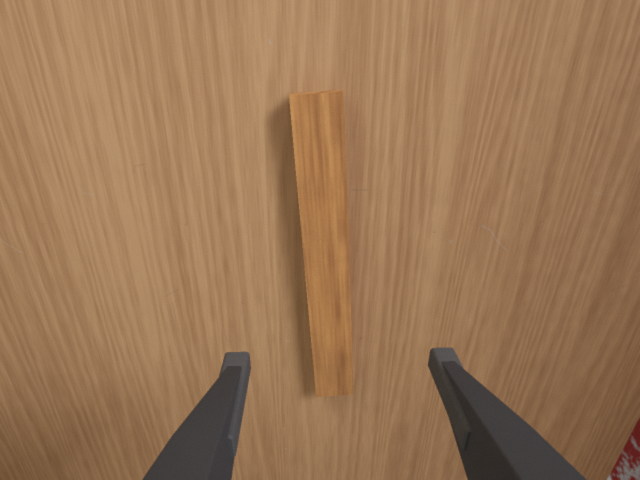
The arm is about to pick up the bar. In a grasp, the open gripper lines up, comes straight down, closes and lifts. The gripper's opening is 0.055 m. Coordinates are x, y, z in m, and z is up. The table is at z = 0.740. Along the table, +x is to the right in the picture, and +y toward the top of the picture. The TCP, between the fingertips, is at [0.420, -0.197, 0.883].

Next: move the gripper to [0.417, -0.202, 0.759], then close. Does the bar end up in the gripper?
No

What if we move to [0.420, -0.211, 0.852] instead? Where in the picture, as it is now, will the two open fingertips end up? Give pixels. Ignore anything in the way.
[263, 331] and [401, 328]

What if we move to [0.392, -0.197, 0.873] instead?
[166, 340] and [333, 336]

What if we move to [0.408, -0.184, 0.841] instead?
[230, 258] and [370, 256]

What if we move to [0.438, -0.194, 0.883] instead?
[308, 351] and [486, 347]
